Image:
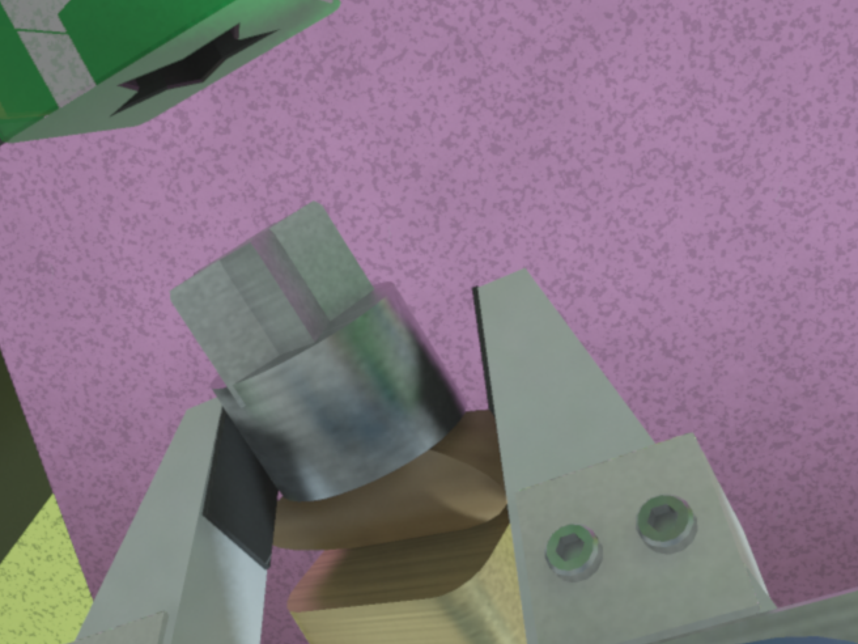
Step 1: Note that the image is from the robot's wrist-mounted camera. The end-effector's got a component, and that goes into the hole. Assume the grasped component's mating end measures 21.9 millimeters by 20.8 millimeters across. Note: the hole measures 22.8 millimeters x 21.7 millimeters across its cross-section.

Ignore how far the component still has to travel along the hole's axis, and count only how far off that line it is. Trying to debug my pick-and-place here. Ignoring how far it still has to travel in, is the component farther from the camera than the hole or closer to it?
Farther
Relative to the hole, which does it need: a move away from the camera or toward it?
toward
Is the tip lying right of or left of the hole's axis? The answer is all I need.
Left
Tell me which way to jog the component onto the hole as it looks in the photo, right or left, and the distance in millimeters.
Right, 5 millimeters
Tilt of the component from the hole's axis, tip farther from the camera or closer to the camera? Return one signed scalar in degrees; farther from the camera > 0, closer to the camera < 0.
-1
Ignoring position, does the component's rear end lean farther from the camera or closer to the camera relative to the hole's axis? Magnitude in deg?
1 degree farther
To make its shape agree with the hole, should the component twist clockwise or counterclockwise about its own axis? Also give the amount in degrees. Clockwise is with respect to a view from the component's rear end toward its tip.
25 degrees clockwise
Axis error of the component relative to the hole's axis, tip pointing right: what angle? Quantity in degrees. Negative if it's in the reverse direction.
-4
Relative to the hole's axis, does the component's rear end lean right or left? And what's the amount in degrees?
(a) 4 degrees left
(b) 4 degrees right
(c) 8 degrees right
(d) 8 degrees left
b
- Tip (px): (240, 245)
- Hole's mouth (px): (190, 68)
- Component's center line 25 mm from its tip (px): (345, 407)
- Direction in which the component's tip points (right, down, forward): [-0.52, -0.84, -0.12]
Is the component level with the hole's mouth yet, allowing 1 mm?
No
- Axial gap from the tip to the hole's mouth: 22 mm
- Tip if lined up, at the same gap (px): (276, 226)
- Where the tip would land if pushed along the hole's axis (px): (156, 92)
